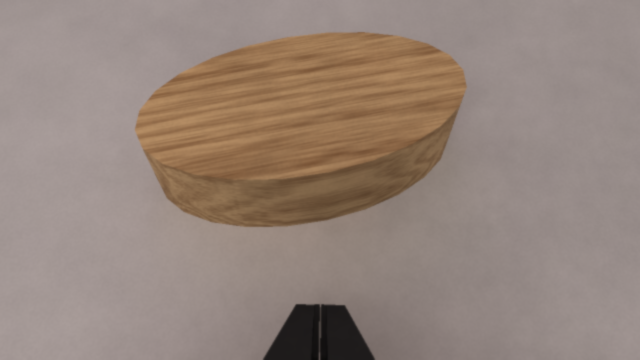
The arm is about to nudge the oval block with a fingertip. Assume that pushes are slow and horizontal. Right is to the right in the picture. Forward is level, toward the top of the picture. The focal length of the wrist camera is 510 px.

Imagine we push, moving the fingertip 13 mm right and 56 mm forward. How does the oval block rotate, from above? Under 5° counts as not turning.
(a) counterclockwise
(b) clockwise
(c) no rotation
a

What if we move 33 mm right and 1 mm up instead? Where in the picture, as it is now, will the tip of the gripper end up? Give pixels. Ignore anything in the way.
[447, 321]

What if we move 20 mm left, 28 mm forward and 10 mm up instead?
[249, 210]
